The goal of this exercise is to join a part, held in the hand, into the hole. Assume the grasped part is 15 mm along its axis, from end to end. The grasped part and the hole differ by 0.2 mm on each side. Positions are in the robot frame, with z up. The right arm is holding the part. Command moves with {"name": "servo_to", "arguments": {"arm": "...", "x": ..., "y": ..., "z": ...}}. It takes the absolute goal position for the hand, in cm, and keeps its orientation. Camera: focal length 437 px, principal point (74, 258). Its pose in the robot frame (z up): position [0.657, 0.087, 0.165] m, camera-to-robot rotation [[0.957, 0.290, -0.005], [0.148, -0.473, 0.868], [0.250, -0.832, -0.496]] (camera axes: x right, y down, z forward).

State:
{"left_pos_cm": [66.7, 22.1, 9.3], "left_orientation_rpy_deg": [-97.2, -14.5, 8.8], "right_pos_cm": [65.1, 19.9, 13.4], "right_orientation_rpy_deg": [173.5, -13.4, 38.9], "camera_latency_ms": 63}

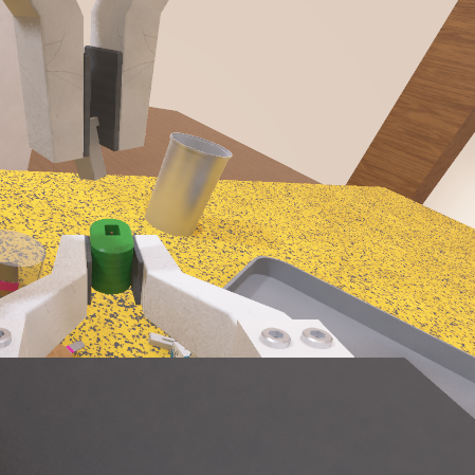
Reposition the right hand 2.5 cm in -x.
{"name": "servo_to", "arguments": {"arm": "right", "x": 62.6, "y": 19.9, "z": 13.4}}
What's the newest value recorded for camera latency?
63 ms
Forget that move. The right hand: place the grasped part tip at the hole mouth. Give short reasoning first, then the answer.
Now at [65.1, 19.9, 13.4]
Move by [1.1, 1.7, -2.1]
x: 65.1 + 1.1 = 66.2
y: 19.9 + 1.7 = 21.6
z: 13.4 - 2.1 = 11.3
Final answer: {"name": "servo_to", "arguments": {"arm": "right", "x": 66.2, "y": 21.6, "z": 11.3}}
